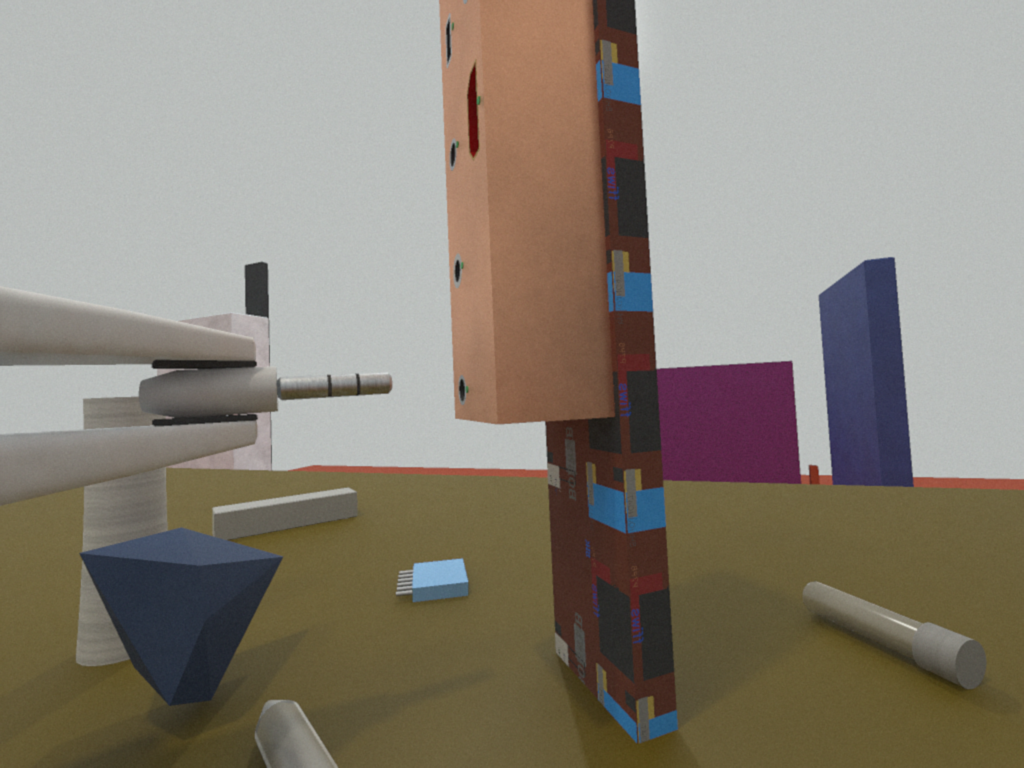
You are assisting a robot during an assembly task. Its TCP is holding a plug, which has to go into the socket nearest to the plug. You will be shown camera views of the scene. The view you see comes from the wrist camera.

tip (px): (390, 382)
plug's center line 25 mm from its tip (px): (297, 387)
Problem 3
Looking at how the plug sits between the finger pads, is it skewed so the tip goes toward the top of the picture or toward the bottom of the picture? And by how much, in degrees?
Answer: up, 1.4°
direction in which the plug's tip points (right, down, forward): [0.91, -0.04, 0.42]
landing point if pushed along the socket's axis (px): (461, 380)
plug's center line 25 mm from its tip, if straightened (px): (297, 385)
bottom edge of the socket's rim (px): (462, 401)
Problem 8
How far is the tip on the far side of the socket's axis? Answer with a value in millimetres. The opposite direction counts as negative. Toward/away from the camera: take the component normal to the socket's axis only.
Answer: 1
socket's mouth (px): (462, 390)
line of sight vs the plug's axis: 79.4°
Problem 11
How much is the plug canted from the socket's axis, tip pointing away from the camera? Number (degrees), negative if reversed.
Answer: 4.1
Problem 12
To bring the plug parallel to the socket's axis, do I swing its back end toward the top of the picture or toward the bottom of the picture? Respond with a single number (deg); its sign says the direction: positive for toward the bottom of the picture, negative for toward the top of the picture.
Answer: -1.3
